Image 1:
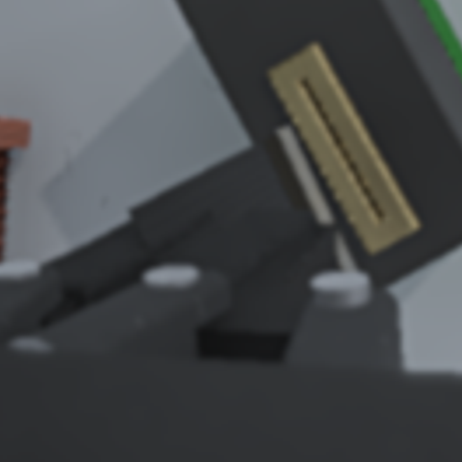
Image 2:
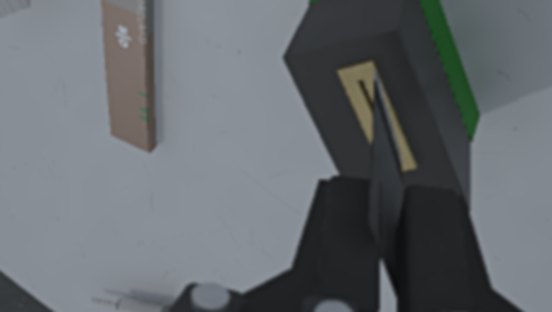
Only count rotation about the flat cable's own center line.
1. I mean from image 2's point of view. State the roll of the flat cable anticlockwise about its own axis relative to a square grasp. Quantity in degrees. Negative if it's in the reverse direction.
23.2

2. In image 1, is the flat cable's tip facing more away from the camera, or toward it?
Away

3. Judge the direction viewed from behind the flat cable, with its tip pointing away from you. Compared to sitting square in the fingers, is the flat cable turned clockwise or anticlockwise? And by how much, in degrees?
Anticlockwise, 23.2°

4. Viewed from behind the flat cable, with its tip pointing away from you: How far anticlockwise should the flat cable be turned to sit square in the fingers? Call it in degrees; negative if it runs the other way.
-23.2
